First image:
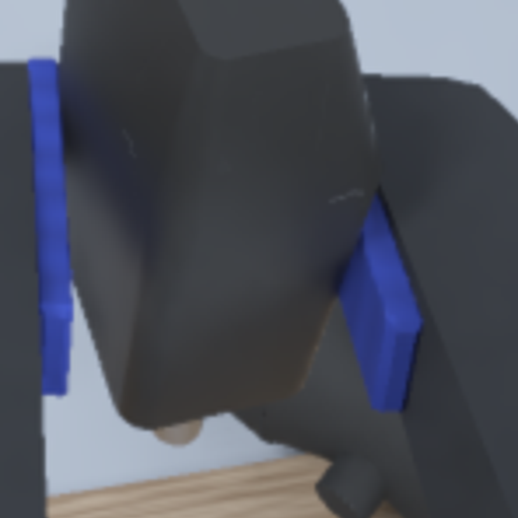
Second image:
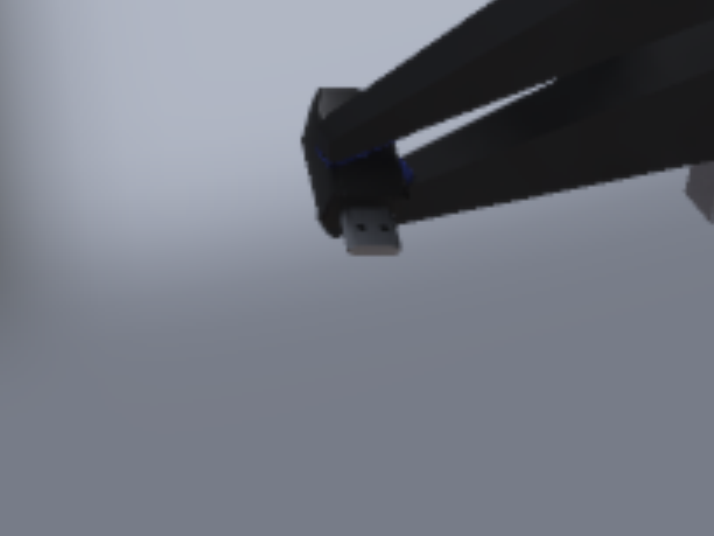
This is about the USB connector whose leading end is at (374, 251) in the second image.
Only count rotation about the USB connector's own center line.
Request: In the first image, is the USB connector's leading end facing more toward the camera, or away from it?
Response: away
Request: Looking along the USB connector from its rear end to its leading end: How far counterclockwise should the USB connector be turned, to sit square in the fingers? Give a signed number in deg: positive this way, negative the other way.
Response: -16
